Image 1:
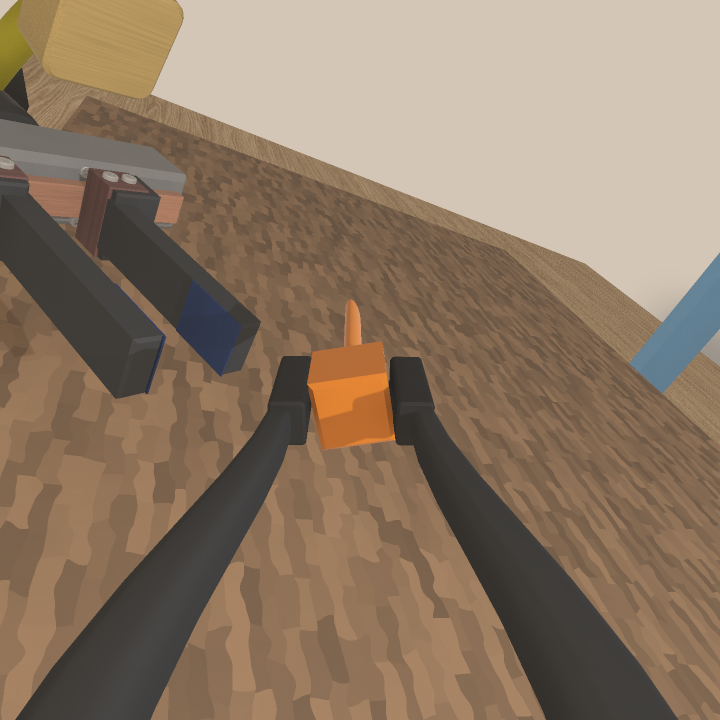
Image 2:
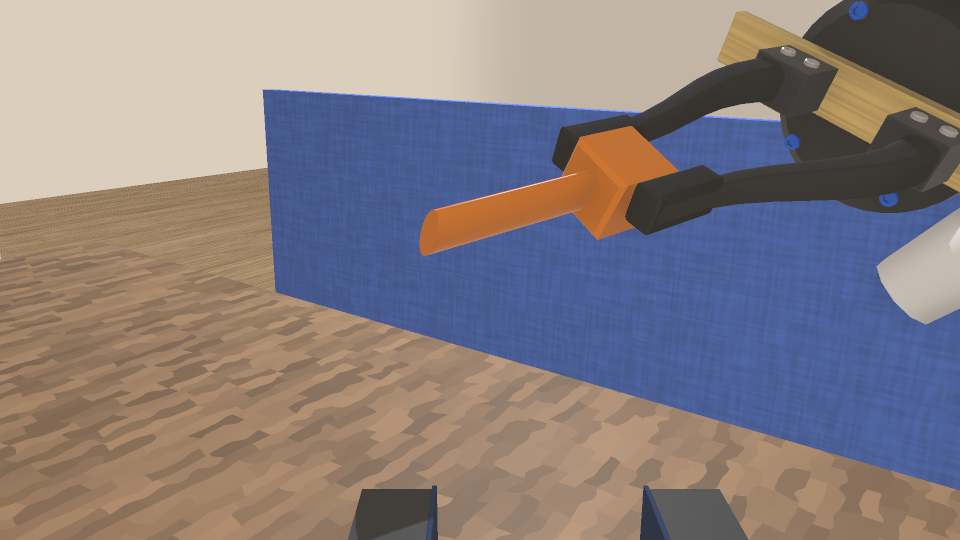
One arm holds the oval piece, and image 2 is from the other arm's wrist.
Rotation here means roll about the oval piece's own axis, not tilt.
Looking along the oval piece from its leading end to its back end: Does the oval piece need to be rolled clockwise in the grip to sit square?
No

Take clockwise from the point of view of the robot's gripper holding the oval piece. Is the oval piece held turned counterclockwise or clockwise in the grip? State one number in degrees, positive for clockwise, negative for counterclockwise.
-10

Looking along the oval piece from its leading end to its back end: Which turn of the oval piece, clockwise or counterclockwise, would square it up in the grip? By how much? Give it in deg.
Counterclockwise, 10°

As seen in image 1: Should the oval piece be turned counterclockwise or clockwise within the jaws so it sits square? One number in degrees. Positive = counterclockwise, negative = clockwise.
-10
